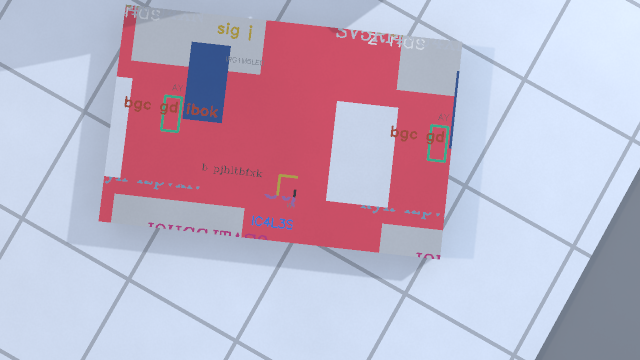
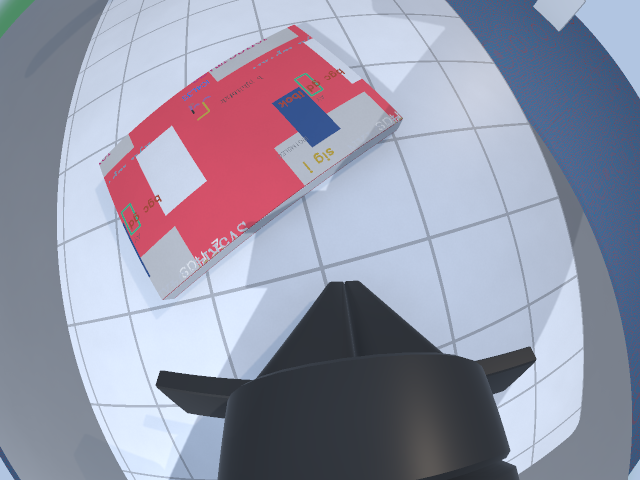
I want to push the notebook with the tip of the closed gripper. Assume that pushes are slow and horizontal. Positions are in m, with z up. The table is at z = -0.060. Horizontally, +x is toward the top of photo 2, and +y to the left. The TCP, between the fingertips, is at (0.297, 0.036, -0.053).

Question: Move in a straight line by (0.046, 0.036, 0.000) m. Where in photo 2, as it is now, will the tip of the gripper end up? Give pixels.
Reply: (258, 175)

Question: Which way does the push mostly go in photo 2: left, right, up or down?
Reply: up

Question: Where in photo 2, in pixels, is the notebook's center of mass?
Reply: (232, 137)

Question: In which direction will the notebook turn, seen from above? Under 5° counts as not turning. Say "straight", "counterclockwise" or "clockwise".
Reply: straight
